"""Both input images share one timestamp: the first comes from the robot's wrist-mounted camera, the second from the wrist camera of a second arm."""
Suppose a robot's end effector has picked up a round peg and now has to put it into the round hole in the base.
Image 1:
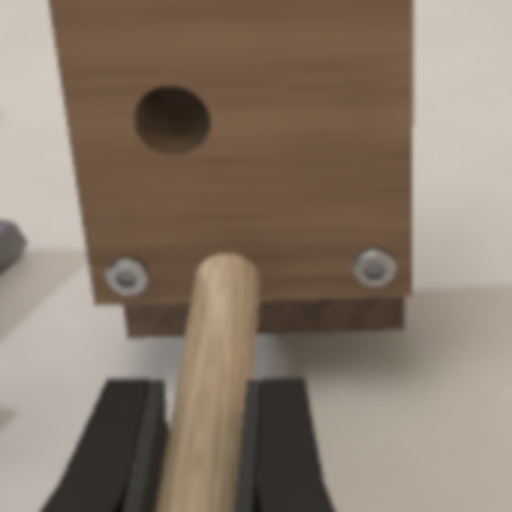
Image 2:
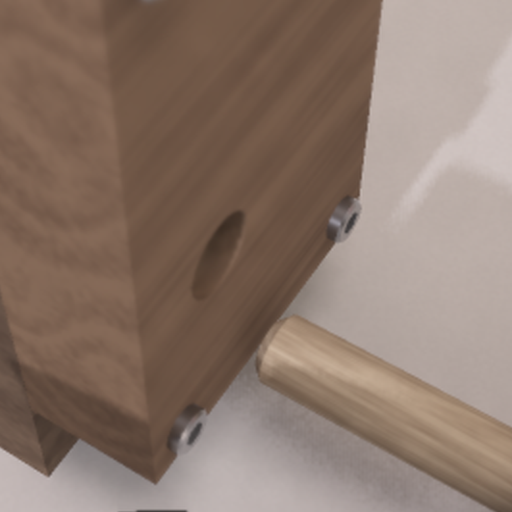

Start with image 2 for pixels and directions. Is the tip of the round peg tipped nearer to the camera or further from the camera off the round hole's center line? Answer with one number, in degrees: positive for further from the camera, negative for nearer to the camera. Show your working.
If it were straight, the round peg would be seen about 75° from end-on
It's seen about 75° from end-on
Its tail end leans 75 - 75 = 0°
=> 0
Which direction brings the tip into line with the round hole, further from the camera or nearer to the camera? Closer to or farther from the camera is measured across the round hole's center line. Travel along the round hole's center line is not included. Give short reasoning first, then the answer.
Image 2: tip at (269, 343), round hole at (219, 255)
Image 1: tip at (228, 276), round hole at (172, 121)
Let g be the gap along the axis, d the offset away from image 2's camera, and s the offset downward in image 2
s ≈ 5.8 mm
In image 2 it looks 9.8 mm out along the axis: 0.95 g + 0.32 d - 0.01 s = 9.8
In image 1 it looks 13.0 mm across the axis (right is positive): 0.74 d - 0.67 s = 13.0
Solving: g = 2.7 mm, d = 22.8 mm
=> nearer
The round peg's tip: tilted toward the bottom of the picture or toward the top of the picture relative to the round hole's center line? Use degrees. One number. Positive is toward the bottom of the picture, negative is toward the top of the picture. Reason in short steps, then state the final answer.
Tip at (269, 343)
20 mm back along its center line: (424, 427)
If it were straight, that would be at (424, 427)
The difference has a component of 0.0 px toward the bottom of the picture
At about 9.07 px/mm, that's 0.0 / 9.07 = 0.0 mm
Its tail end leans asin(0.0 / 20) = 0° that way
=> 0
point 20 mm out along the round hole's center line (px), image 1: (153, 192)
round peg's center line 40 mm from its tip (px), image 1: (203, 474)
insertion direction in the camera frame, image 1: [0.00, -0.46, 0.89]
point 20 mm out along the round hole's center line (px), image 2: (396, 347)
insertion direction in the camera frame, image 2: [-0.81, -0.44, 0.37]
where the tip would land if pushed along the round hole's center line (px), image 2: (249, 332)
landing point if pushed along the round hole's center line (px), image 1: (229, 266)
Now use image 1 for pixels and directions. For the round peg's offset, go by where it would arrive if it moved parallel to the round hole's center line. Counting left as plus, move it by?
11.2 mm
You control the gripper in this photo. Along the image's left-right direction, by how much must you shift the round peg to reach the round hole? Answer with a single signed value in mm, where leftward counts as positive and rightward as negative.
+11.2 mm
